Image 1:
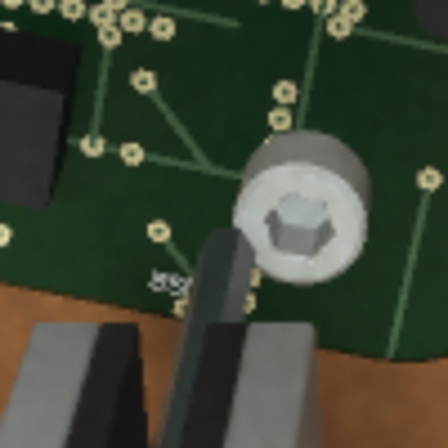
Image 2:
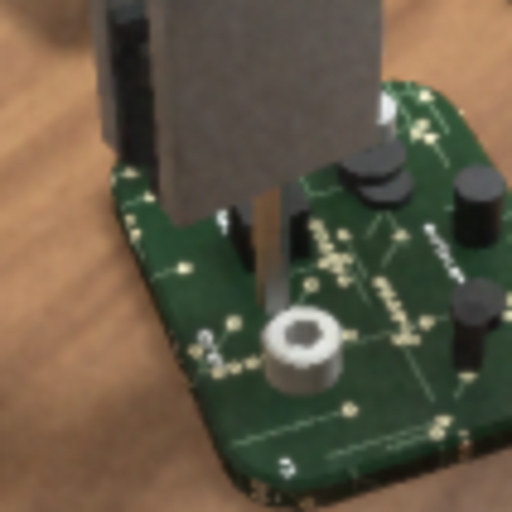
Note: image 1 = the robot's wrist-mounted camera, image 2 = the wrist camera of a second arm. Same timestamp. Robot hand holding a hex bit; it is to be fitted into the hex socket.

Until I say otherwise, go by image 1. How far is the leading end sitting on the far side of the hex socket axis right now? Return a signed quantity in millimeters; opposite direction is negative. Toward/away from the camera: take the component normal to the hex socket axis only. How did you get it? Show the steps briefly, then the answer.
Image 1: leading end at (228, 250), hex socket at (299, 227)
Image 2: leading end at (273, 303), hex socket at (302, 333)
Let g be the gap along the axis, d the offset away from image 1's camera, and s the offset to the right in image 1
s ≈ -3.4 mm
In image 1 it looks 1.9 mm out along the axis: 0.43 g + 0.9 d + 0.02 s = 1.9
In image 2 it looks 2.7 mm out along the axis: 0.67 g - 0.25 d - 0.7 s = 2.7
Solving: g = 1.1 mm, d = 1.7 mm
Final answer: 1.7
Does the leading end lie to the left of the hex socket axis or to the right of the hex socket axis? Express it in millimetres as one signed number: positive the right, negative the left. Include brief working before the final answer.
Leading end at (228, 250), hex socket at (299, 227)
Gap along the axis ≈ 1.1 mm
Pushed straight in, it lands at (230, 241)
Its miss has a component of 65.1 px to the left
Scale that way ≈ 19.03 px/mm
Offset = 65.1 / 19.03 = 3.4 mm
Final answer: -3.4
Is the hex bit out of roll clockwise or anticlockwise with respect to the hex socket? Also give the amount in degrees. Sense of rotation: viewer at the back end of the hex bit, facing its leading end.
Anticlockwise, 13°
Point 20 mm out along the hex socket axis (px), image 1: (266, 409)
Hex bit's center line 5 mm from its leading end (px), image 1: (218, 292)
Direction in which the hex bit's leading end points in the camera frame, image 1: [0.01, -0.53, 0.85]
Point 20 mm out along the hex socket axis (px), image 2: (302, 173)
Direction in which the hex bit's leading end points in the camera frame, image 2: [-0.09, 0.75, 0.66]
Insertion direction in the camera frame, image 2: [-0.09, 0.75, 0.66]
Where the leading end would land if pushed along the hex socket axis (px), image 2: (273, 311)
